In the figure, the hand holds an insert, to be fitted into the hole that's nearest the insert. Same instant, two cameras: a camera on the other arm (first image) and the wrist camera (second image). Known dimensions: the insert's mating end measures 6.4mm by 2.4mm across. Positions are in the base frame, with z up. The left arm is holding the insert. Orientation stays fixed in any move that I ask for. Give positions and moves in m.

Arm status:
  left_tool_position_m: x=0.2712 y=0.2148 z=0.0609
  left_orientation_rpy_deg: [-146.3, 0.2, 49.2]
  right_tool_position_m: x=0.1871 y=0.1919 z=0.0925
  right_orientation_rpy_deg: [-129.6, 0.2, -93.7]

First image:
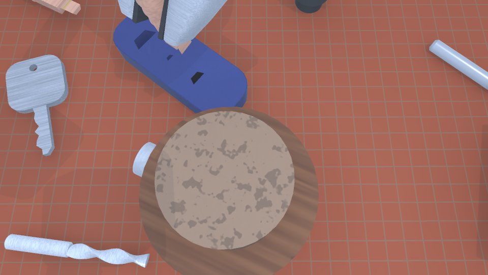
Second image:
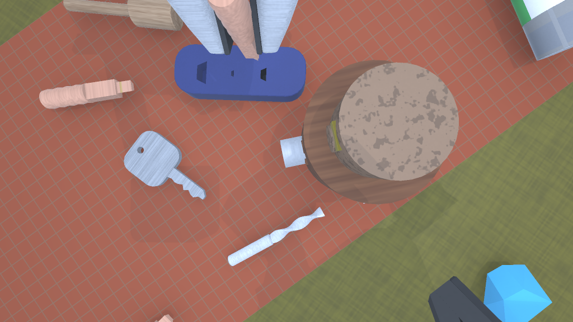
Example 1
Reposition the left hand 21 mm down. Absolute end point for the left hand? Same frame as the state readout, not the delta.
x=0.2712 y=0.2148 z=0.0399
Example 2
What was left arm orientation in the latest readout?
[-146.3, 0.2, 49.2]
